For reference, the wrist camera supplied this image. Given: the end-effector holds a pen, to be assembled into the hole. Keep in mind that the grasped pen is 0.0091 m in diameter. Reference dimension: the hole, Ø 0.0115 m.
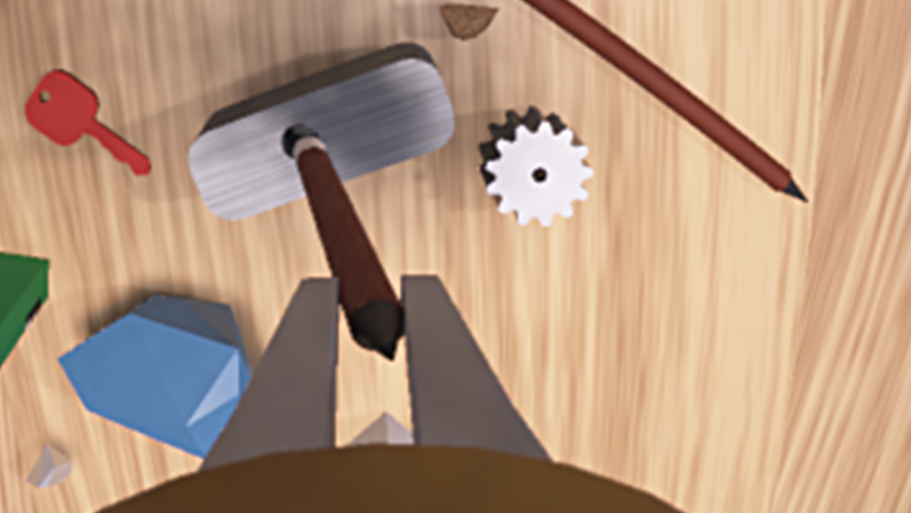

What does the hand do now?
Swing the pen's rear end 7° to the left and 4° toward the bottom of the picture, pivoting on its leading end. Shift the pen 4 mm to the left and 2 mm toward the bottom of the picture. Then slide it straight in.
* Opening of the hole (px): (300, 142)
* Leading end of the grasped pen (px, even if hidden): (309, 152)
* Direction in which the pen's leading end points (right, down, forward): [-0.15, -0.35, 0.93]
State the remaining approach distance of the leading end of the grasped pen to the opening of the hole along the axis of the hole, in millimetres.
Unclear from nearly end-on: roughly 11 to 42 mm. A look from the side would help.
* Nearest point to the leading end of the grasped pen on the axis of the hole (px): (296, 158)
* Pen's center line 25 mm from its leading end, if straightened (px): (304, 177)
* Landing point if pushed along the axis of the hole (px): (312, 136)
